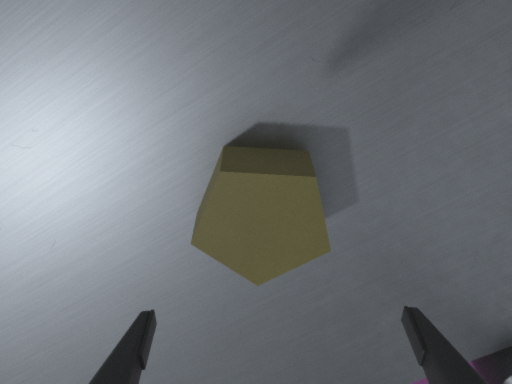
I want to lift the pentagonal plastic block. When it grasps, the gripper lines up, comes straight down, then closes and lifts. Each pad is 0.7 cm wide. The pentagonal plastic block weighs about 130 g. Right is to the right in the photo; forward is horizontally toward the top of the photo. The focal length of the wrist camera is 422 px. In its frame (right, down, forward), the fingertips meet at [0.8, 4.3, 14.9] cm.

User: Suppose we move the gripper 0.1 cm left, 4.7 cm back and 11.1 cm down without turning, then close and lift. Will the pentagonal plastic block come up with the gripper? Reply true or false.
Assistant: false

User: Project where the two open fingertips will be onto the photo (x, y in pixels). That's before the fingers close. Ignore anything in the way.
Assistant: [196, 236] and [333, 234]

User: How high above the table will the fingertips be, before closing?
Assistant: 0.8 cm

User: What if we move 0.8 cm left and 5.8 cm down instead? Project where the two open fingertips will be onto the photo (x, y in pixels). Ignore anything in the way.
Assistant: [162, 223] and [347, 221]

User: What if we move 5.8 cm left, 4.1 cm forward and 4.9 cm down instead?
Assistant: [22, 152] and [238, 150]
